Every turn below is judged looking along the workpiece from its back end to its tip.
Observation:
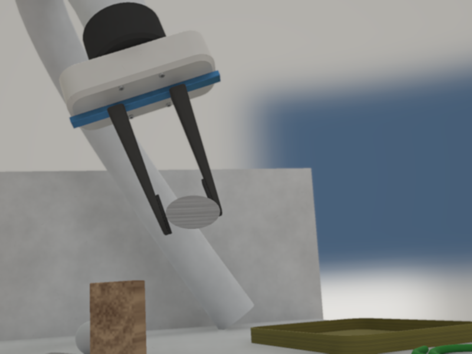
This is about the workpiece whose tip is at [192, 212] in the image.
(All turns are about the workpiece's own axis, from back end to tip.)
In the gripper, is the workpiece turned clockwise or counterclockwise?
Counterclockwise
